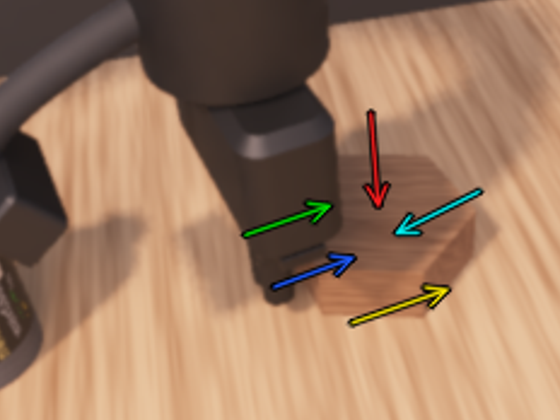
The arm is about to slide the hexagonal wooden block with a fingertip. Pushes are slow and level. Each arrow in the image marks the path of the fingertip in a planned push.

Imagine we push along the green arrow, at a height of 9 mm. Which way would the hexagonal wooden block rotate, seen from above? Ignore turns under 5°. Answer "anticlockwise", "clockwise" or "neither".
clockwise
